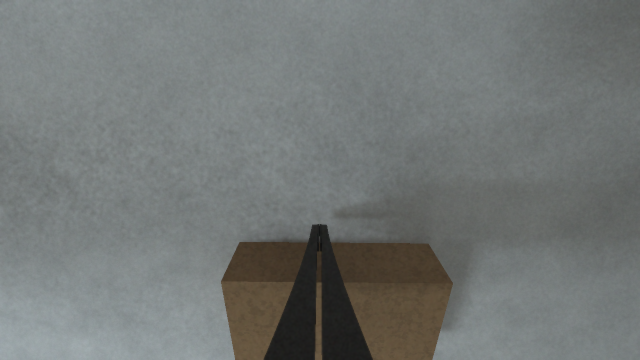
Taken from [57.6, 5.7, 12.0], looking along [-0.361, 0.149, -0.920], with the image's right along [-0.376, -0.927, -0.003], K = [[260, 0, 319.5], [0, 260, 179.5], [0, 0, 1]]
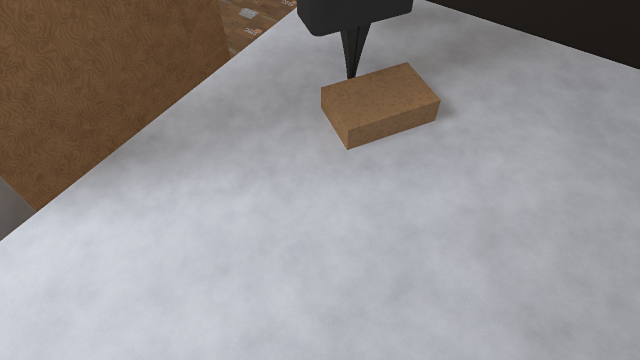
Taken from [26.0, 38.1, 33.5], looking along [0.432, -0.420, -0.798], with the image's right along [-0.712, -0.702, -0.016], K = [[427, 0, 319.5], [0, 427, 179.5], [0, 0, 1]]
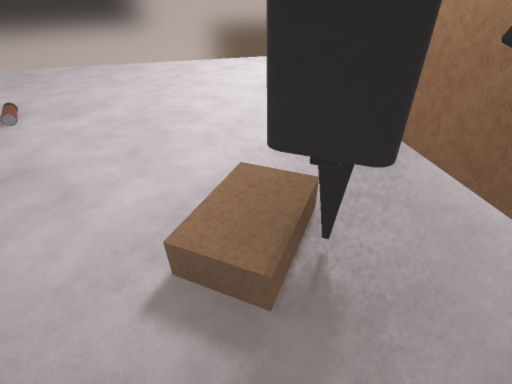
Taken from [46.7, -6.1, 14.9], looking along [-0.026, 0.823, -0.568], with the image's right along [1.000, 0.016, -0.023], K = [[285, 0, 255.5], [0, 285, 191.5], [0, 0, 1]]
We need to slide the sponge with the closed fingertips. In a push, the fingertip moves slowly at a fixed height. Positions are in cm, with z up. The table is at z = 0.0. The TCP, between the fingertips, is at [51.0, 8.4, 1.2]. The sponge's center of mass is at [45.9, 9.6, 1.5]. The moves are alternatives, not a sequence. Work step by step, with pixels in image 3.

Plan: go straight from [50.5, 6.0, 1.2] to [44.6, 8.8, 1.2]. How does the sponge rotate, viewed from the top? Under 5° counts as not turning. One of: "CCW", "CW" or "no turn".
Center of mass: [252, 221]
Path: [325, 261] to [234, 231]
Looking along the push, its line passes 1.3 cm left of the center of mass.
Pushing on the left turns it clockwise.
Answer: CW

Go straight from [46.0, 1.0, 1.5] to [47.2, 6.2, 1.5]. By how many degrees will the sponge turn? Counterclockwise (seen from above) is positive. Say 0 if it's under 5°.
Center of mass: [252, 221]
Path: [250, 339] to [271, 256]
Looking along the push, its line passes 2.0 cm right of the center of mass.
Pushing on the right turns it counterclockwise.
Answer: 8

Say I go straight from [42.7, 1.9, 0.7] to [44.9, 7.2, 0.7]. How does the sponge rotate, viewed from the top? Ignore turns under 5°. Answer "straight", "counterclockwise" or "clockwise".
Center of mass: [252, 221]
Path: [187, 329] to [237, 253]
The line of the push goes through the center of mass.
That leaves almost no lever to turn it.
Answer: straight
